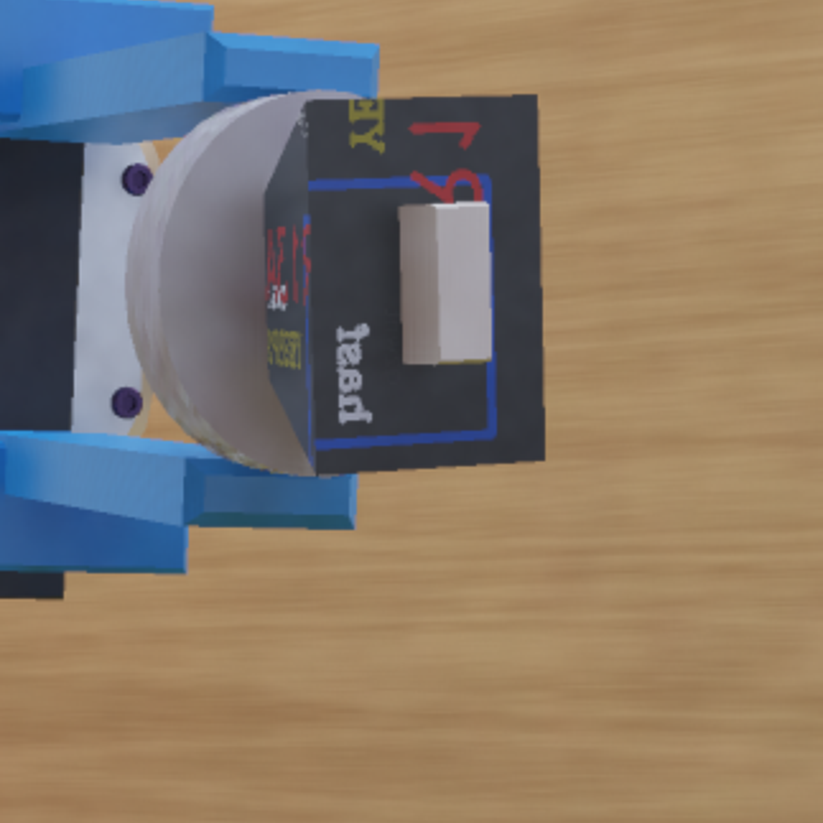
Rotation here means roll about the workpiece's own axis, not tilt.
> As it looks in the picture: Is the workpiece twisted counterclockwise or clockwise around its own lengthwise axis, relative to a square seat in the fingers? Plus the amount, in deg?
Counterclockwise, 5 degrees
